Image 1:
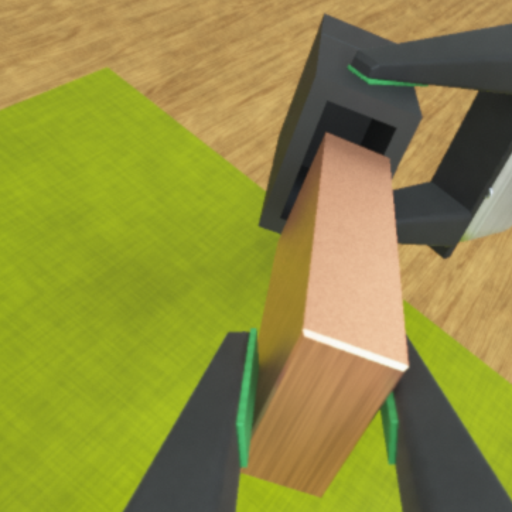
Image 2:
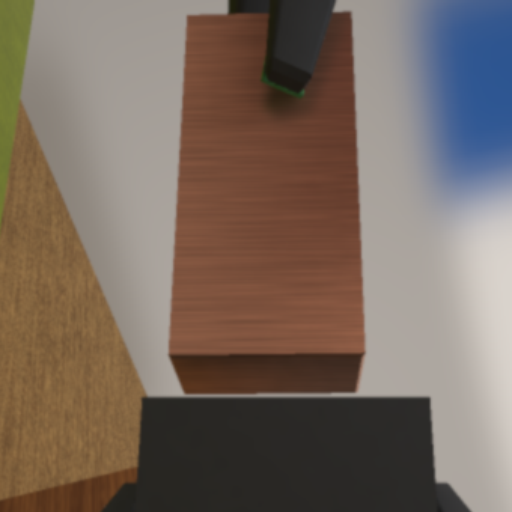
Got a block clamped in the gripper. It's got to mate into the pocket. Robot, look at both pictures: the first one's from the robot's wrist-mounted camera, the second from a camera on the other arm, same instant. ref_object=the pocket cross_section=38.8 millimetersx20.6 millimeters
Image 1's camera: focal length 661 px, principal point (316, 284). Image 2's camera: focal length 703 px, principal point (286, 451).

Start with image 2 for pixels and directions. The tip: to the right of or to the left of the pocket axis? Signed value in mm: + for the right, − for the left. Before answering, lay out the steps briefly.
Tip at (268, 377), pocket at (286, 426)
Gap along the axis ≈ 10.2 mm
Pushed straight in, it lands at (268, 426)
Its miss has a component of 17.7 px to the left
Scale that way ≈ 5.22 px/mm
Offset = 17.7 / 5.22 = 3.4 mm
Answer: -3.4
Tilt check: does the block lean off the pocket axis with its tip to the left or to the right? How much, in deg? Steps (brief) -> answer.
Tip at (268, 377)
50 mm back along its center line: (270, 166)
If it were straight, that would be at (270, 164)
The difference has a component of 0.4 px to the left
At about 4.6 px/mm, that's 0.4 / 4.6 = 0.1 mm
Its back end leans asin(0.1 / 50) = 0° that way
Answer: 0°
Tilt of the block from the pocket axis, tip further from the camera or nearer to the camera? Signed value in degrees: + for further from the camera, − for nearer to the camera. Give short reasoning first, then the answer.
Tip at (268, 377)
50 mm back along its center line: (270, 166)
If it were straight, that would be at (270, 164)
The difference has a component of 2.6 px further from the camera
At about 3.15 px/mm, that's 2.6 / 3.15 = 0.8 mm
Its back end leans asin(0.8 / 50) = 1° that way, so its tip points nearer to the camera
Answer: -1
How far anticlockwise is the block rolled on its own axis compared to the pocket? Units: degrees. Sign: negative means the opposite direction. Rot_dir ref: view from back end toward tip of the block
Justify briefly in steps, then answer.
Across its tip, its midline runs from (179, 378) to (358, 376)
Matched to the pocket, that would run from (179, 377) to (358, 377)
So it's rolled about 1° clockwise
Answer: -1
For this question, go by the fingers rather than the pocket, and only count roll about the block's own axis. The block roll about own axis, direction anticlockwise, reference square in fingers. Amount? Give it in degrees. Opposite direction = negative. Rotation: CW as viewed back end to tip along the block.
-23
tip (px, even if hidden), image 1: (331, 201)
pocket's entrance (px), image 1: (335, 175)
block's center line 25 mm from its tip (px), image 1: (327, 247)
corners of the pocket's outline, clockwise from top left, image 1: (327, 100), (397, 127), (343, 240), (279, 218)
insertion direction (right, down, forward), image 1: [0.04, -0.57, 0.82]
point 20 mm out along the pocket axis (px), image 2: (286, 332)
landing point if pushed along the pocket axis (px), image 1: (331, 185)
